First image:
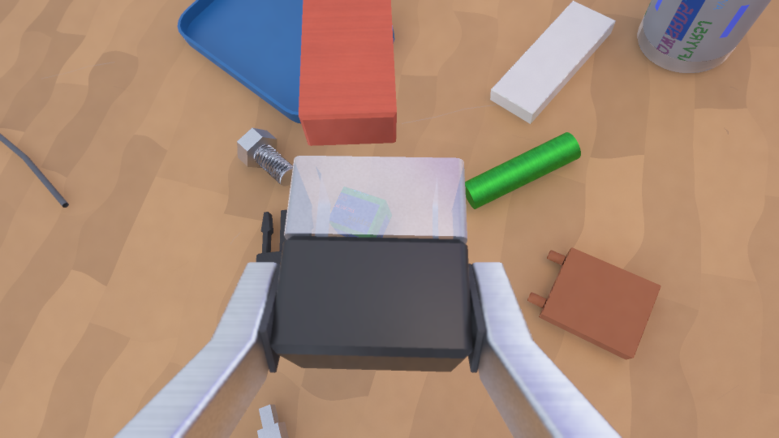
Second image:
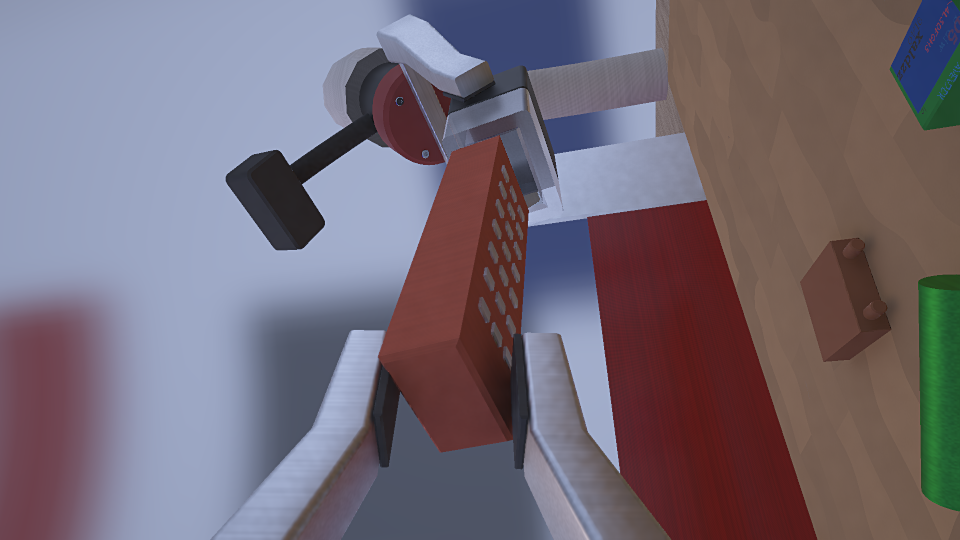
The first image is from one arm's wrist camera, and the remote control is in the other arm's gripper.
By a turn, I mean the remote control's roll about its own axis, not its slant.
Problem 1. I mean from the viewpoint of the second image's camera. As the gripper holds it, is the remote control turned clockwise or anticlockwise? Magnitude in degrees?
23 deg anticlockwise
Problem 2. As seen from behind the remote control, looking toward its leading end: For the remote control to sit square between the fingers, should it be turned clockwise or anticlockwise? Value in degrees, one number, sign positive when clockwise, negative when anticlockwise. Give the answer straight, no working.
23
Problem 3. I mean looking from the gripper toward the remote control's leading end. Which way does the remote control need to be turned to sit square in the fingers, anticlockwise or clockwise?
Clockwise
